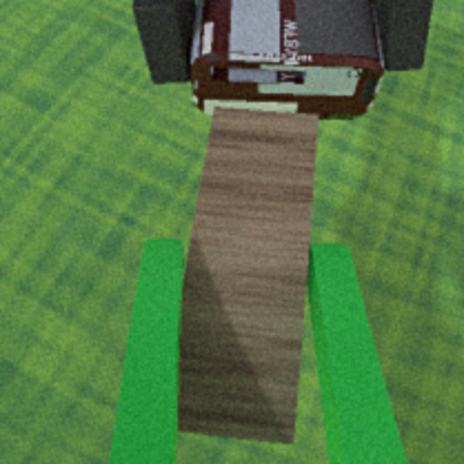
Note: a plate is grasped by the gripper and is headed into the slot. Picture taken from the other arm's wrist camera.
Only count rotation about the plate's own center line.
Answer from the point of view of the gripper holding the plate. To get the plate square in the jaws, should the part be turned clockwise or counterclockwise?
clockwise
